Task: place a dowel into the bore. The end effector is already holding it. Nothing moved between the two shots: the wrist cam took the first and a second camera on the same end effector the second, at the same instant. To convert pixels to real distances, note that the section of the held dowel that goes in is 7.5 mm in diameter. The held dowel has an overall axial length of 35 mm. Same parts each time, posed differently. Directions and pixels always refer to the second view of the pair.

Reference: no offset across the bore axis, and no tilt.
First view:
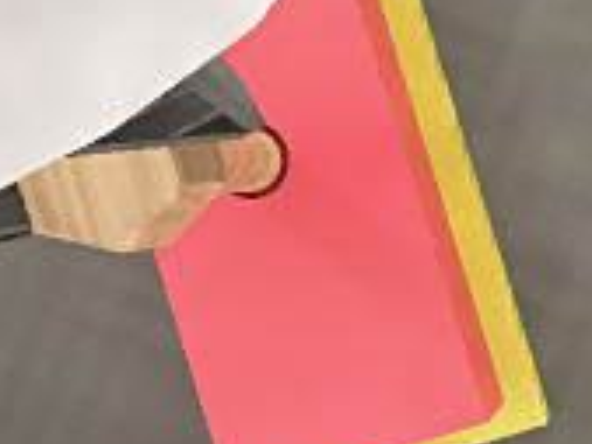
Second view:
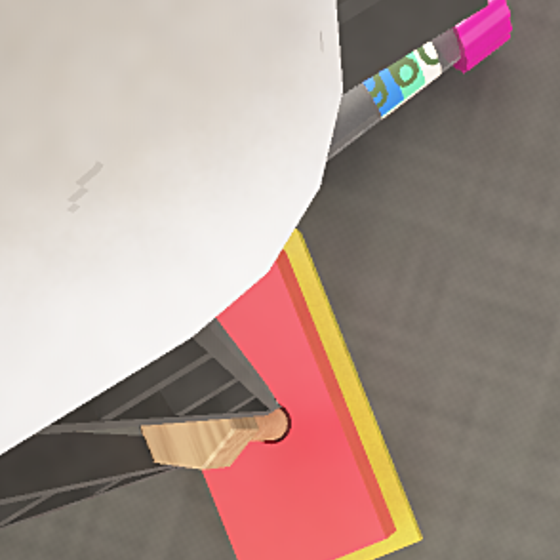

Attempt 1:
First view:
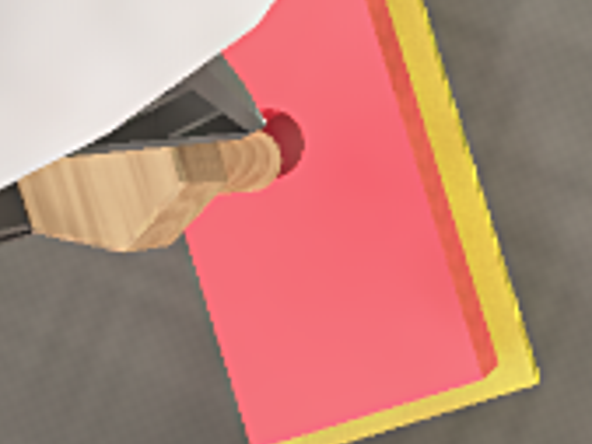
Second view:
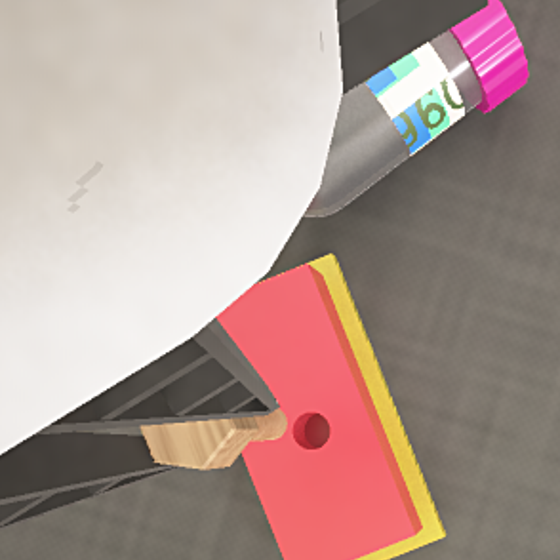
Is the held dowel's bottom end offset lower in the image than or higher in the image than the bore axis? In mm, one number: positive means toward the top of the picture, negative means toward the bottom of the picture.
1.8

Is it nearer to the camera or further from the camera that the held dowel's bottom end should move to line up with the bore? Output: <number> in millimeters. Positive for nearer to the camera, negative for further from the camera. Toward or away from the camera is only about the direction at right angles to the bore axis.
3.8

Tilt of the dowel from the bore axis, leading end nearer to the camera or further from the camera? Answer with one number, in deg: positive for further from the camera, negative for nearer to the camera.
0
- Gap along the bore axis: 15.6 mm

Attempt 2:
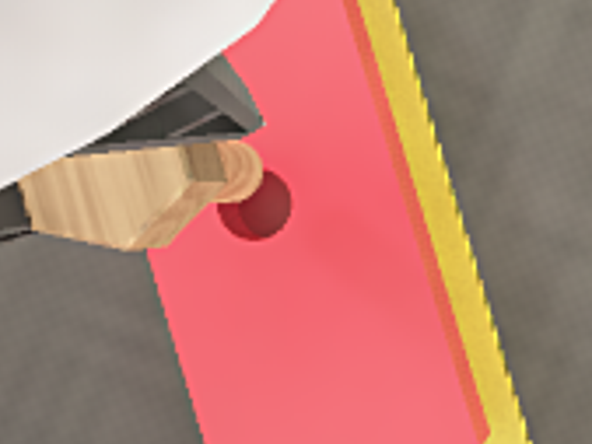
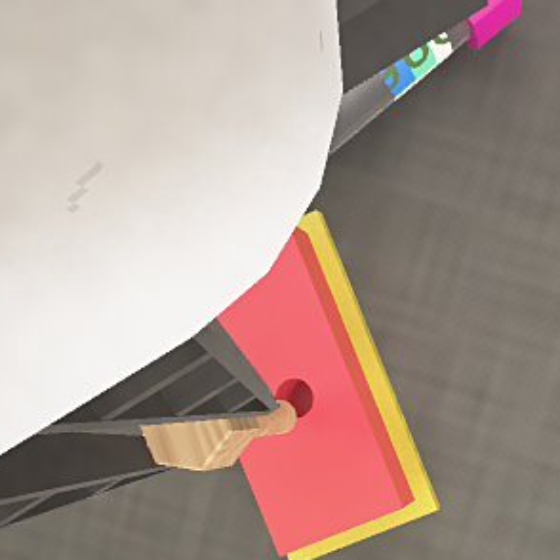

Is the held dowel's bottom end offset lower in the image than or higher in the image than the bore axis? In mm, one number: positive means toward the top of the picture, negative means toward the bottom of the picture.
-4.0

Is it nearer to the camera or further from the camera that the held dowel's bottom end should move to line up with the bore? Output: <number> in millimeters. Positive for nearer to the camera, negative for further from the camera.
-0.4

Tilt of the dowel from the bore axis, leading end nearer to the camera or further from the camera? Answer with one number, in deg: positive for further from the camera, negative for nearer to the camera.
0
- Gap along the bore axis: 8.6 mm

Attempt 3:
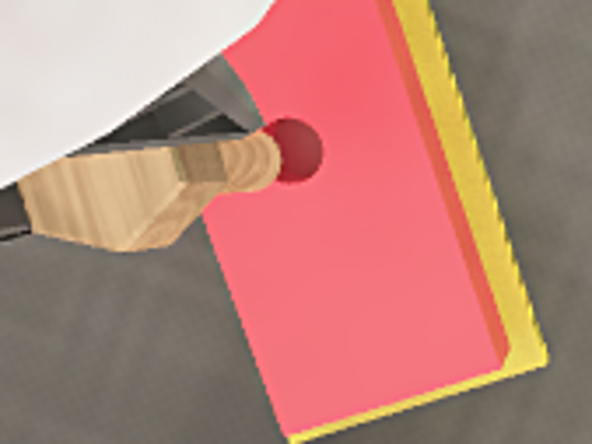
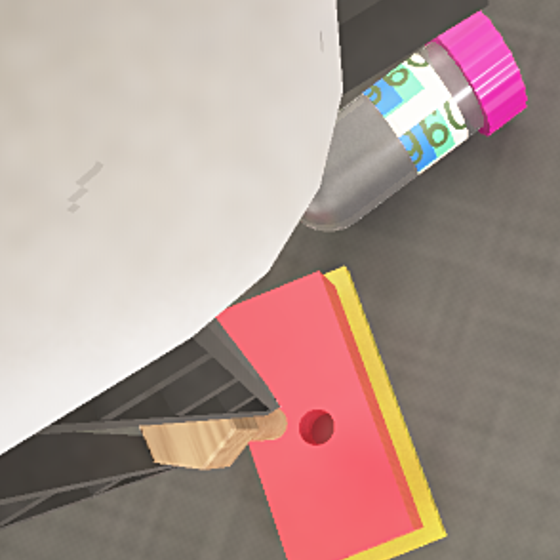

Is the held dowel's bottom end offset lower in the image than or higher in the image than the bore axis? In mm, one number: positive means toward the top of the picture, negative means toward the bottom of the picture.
-1.8

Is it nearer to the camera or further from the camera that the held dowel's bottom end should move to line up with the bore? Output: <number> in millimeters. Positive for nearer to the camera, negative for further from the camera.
1.4

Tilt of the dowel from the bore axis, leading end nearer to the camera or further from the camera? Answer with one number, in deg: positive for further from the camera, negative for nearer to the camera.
5
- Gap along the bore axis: 21.5 mm

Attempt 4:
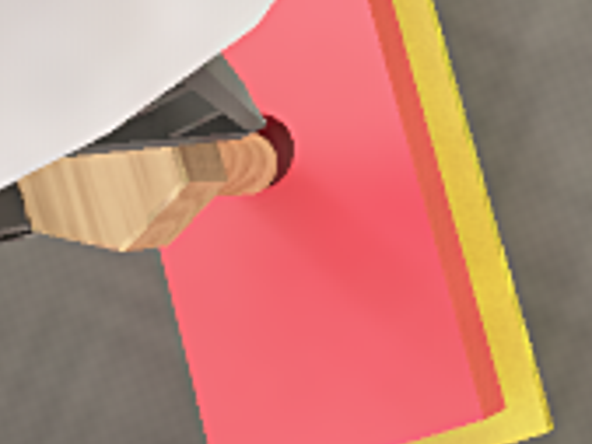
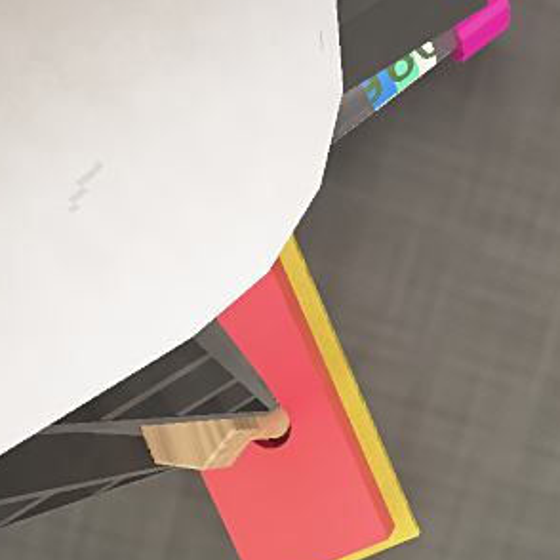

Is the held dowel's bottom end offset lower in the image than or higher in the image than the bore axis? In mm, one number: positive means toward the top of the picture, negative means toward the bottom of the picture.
1.3

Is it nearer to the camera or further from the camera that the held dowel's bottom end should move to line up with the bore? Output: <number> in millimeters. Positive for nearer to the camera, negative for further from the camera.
-1.3

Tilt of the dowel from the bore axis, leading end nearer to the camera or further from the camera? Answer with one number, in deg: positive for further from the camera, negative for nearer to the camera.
-3
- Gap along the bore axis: 0.6 mm
